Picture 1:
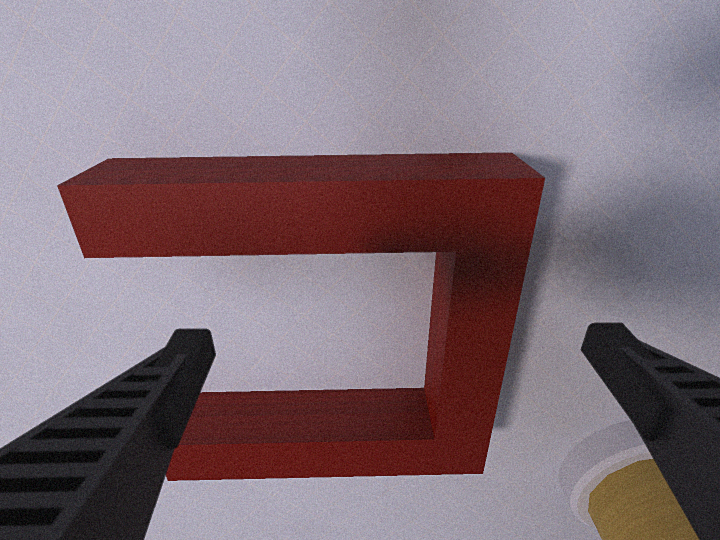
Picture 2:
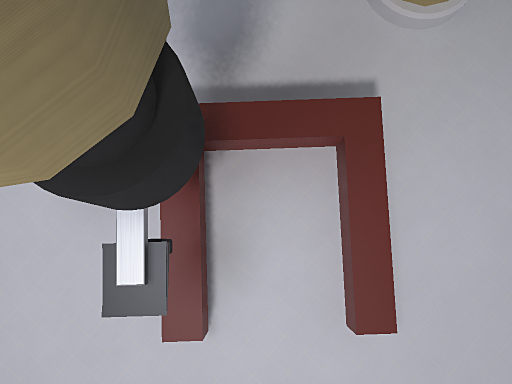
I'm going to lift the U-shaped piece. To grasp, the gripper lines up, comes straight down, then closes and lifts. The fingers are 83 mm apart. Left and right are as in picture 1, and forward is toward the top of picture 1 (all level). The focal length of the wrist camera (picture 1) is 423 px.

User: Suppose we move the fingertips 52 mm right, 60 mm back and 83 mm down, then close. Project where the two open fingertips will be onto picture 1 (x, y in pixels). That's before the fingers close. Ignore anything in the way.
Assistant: (398, 328) and (575, 325)

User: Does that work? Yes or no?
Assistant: Yes

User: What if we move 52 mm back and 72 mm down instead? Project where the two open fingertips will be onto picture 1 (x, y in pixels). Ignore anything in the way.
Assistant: (281, 331) and (473, 328)

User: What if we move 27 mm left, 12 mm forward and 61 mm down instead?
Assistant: (177, 197) and (425, 195)

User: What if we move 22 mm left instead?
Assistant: (116, 343) and (488, 337)

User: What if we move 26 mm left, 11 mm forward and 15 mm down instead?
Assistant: (116, 268) and (459, 263)

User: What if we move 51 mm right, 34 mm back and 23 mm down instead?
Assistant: (418, 380) and (681, 376)

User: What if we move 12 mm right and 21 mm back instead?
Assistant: (276, 409) and (607, 403)

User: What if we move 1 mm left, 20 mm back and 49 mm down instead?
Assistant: (261, 297) and (498, 294)
